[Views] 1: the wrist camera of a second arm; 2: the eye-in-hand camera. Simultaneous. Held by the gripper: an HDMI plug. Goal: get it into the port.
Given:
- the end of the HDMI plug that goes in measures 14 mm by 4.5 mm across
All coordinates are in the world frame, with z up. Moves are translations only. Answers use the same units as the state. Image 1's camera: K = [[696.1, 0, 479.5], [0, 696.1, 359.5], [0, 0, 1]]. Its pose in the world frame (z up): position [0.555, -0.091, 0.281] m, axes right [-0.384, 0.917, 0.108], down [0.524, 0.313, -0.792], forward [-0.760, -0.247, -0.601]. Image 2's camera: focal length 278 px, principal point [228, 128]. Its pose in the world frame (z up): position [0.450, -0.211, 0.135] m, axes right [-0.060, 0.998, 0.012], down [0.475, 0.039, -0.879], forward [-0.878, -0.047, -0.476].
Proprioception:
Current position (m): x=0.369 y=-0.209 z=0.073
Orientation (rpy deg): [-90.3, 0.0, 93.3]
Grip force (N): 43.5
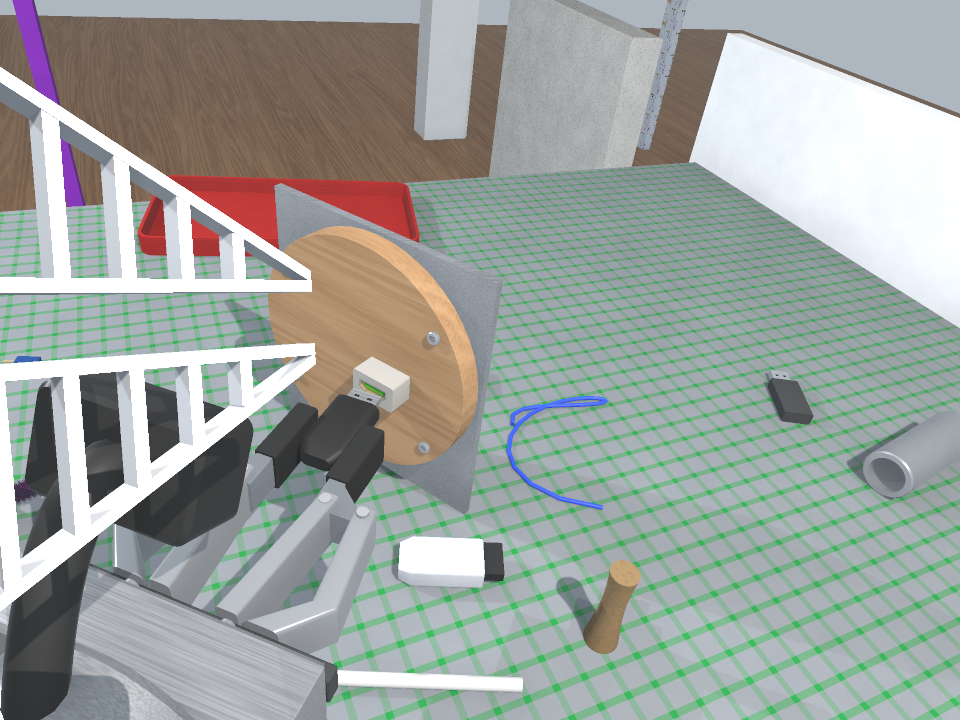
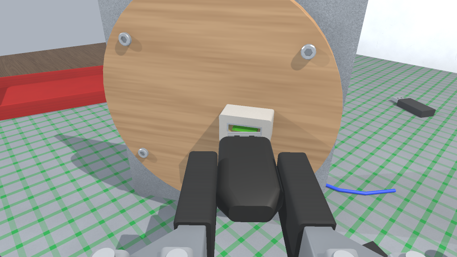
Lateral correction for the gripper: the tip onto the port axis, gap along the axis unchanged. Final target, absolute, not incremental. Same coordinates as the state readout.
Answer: x=0.369 y=-0.210 z=0.073
